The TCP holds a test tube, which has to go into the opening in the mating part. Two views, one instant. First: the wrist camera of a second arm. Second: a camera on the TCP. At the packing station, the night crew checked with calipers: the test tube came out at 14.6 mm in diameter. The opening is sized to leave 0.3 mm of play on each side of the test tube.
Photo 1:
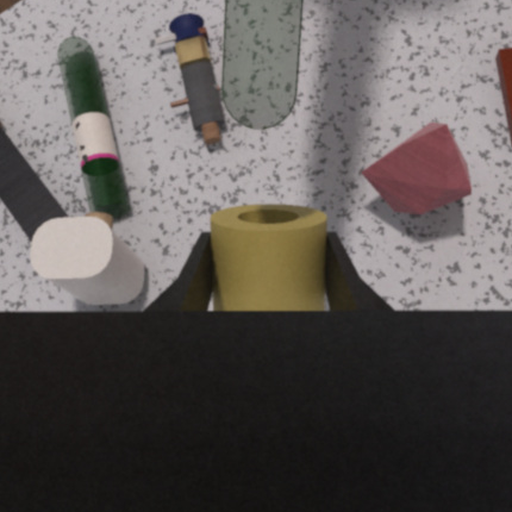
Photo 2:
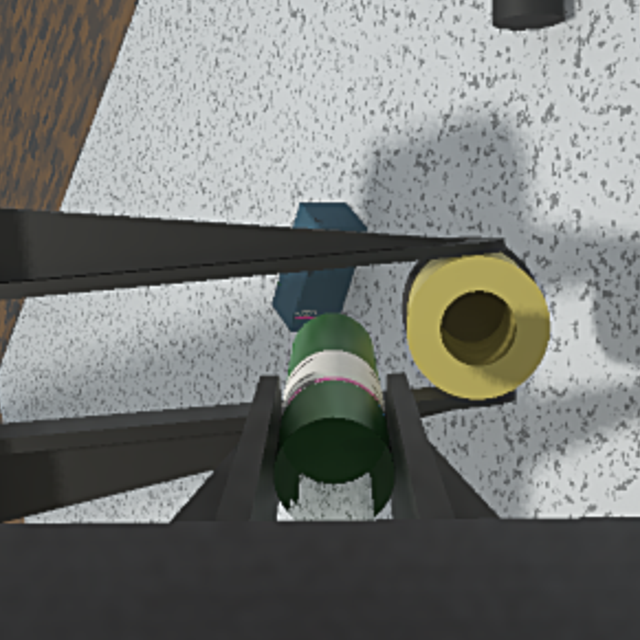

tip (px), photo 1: (257, 128)
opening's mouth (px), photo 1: (268, 216)
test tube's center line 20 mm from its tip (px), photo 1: (263, 20)
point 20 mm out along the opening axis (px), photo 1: (268, 133)
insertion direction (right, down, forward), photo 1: [0.01, 0.96, 0.30]
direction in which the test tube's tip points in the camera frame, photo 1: [-0.06, 0.97, 0.23]
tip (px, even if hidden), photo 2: (332, 346)
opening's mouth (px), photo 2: (478, 328)
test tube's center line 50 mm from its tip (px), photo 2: (333, 415)
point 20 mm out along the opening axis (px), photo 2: (483, 342)
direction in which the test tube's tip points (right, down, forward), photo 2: [0.01, -0.26, 0.97]
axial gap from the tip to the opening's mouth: 24 mm
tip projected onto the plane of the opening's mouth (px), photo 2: (340, 330)
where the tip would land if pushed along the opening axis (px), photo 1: (258, 247)
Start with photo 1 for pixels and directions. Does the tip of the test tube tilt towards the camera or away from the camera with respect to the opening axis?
towards
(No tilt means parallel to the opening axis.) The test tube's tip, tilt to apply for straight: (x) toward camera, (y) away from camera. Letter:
y
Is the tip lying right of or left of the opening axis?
left
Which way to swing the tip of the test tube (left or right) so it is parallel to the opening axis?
right
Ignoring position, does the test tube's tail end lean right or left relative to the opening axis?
right
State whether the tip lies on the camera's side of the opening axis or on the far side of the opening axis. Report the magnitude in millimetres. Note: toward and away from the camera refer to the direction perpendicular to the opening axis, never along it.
camera's side, 27 mm
